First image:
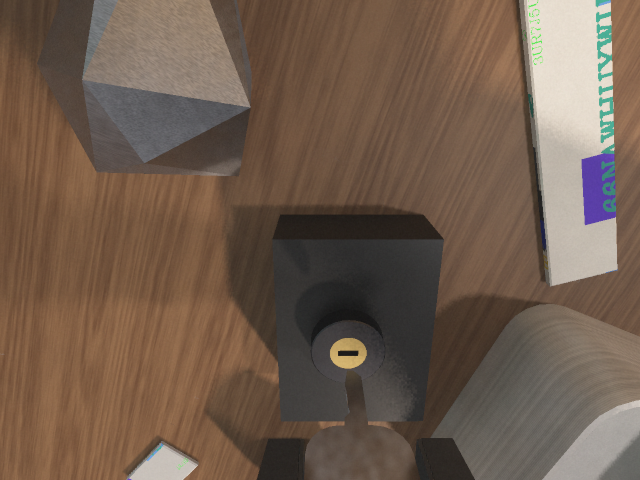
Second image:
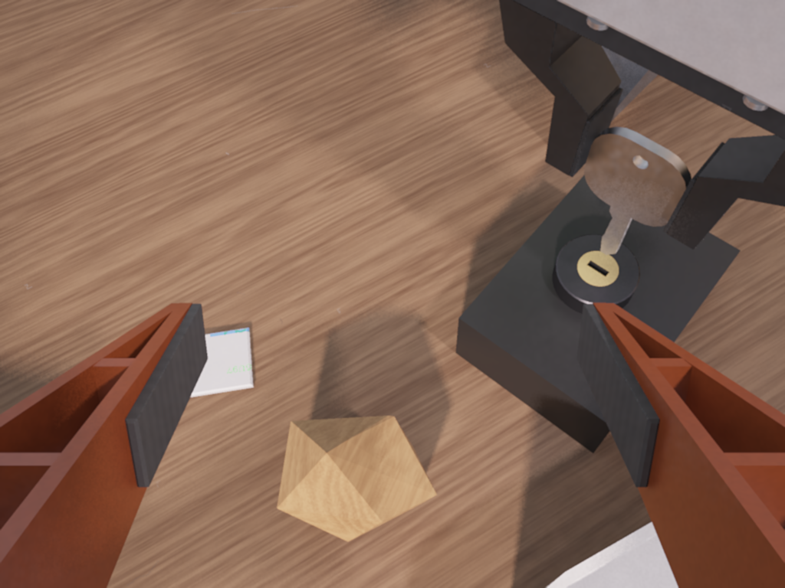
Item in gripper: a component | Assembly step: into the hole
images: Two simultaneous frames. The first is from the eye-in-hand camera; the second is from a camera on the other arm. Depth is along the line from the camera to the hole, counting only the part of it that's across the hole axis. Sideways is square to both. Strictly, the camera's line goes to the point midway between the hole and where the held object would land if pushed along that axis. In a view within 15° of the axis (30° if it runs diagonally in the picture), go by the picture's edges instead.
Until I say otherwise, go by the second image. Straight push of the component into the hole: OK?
Yes. It's lined up and straight, so push it straight in.
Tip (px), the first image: (350, 372)
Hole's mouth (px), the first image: (348, 353)
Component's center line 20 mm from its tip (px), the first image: (355, 422)
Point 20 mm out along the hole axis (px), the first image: (352, 395)
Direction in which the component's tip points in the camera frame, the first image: [0.00, -0.35, 0.94]
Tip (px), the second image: (605, 251)
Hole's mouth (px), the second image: (598, 268)
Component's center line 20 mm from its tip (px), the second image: (621, 212)
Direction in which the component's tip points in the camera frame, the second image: [0.04, 0.47, 0.88]
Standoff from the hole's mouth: 0.010 m
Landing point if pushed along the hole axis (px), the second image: (597, 268)
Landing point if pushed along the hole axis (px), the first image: (347, 353)
